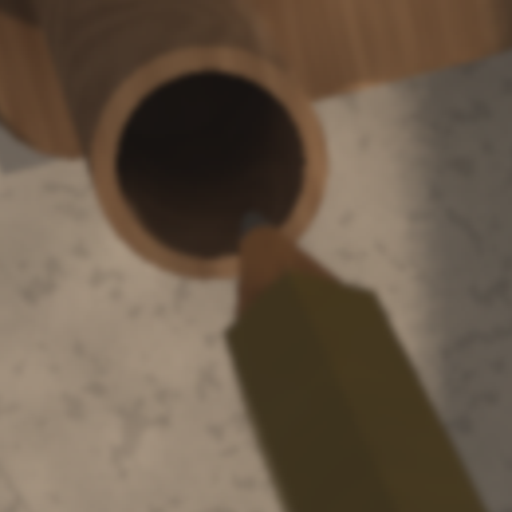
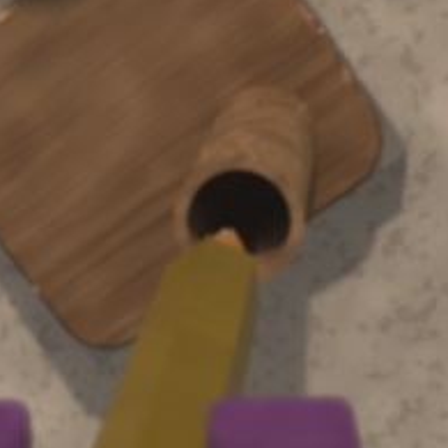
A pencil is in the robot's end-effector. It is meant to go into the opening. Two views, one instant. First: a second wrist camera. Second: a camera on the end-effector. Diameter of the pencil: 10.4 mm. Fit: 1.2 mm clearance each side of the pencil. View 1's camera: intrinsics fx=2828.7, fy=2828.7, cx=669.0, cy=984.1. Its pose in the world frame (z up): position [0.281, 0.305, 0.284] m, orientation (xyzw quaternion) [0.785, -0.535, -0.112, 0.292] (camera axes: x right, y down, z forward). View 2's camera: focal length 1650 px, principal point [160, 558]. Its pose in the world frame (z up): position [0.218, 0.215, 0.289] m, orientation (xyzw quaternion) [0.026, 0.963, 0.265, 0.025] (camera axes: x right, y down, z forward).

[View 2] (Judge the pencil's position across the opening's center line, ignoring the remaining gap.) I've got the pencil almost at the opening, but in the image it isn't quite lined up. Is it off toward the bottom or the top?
top
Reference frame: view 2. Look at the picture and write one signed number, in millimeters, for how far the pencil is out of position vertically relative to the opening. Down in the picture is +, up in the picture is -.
-1.1 mm
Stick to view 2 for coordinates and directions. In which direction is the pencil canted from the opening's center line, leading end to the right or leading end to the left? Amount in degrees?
0°
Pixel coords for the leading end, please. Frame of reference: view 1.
[251, 219]
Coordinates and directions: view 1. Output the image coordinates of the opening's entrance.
[211, 166]
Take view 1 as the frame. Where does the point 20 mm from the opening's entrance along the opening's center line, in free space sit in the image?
[256, 269]
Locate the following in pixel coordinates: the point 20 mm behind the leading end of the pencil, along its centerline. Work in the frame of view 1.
[302, 335]
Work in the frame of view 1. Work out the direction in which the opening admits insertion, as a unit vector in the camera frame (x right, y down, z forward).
[-0.27, -0.54, 0.80]
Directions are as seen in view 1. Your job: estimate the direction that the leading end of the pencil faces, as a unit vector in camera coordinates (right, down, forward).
[-0.26, -0.55, 0.79]
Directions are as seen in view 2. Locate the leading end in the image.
[230, 233]
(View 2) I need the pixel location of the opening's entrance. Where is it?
[238, 222]
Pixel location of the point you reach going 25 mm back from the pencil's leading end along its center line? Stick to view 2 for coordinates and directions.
[212, 291]
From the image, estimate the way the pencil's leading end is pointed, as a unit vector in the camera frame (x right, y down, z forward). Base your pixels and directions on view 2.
[0.11, -0.42, 0.90]
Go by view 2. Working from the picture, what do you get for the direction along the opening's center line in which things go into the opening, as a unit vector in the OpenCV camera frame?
[0.12, -0.41, 0.90]
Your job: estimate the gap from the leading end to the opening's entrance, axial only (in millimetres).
10.3
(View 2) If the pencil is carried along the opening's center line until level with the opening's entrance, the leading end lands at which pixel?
[236, 212]
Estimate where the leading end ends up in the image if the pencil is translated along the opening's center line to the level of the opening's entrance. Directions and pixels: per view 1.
[228, 168]
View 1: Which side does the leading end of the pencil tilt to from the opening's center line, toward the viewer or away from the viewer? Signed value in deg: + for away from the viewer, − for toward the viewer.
0
